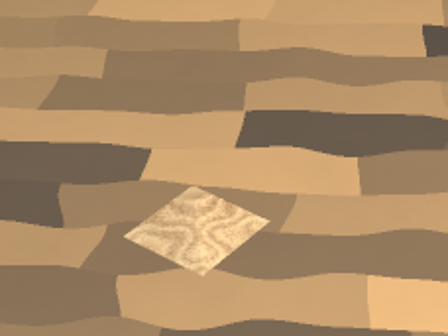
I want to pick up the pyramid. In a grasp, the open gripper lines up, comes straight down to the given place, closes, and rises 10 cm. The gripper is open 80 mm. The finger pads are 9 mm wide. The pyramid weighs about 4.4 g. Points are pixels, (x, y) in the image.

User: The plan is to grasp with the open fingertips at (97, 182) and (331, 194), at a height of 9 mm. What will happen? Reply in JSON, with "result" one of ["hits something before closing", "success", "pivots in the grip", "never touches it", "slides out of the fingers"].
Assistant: {"result": "slides out of the fingers"}
